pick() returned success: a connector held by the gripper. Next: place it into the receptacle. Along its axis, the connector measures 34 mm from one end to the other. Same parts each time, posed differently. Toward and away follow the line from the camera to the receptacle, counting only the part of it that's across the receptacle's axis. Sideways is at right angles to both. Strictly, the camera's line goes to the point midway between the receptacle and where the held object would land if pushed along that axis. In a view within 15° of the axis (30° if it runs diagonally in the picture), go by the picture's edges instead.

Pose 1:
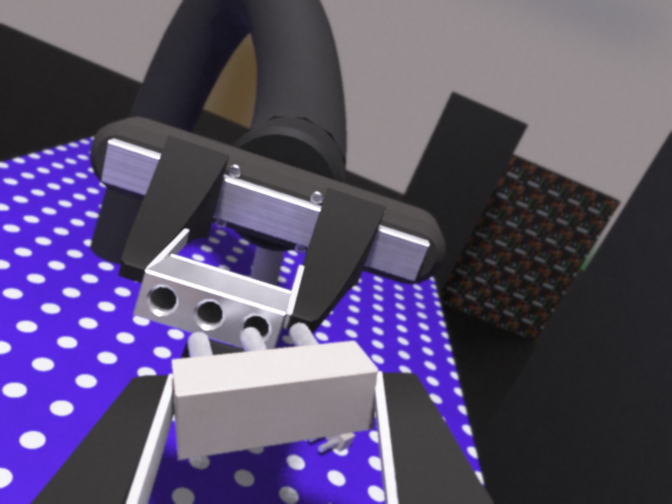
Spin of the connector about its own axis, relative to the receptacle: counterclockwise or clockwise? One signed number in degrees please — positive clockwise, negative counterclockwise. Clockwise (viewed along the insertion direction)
-17
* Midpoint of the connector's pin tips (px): (249, 336)
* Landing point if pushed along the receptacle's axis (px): (253, 328)

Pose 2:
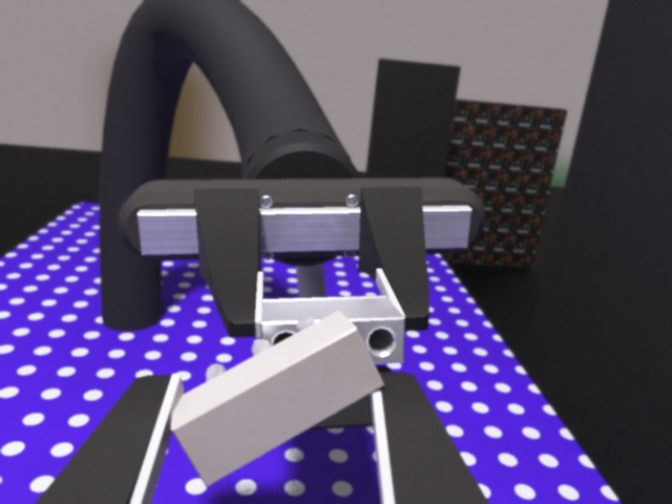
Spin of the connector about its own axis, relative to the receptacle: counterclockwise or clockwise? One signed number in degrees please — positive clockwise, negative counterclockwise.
-25
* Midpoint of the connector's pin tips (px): (261, 348)
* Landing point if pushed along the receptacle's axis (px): (261, 344)
